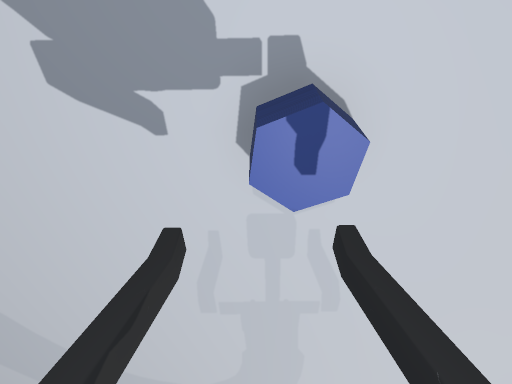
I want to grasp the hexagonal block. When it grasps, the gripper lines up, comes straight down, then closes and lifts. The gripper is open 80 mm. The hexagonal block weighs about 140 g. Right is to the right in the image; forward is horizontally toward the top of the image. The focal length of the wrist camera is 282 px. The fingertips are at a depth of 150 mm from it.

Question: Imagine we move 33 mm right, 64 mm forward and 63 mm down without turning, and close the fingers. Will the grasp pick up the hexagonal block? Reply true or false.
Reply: false
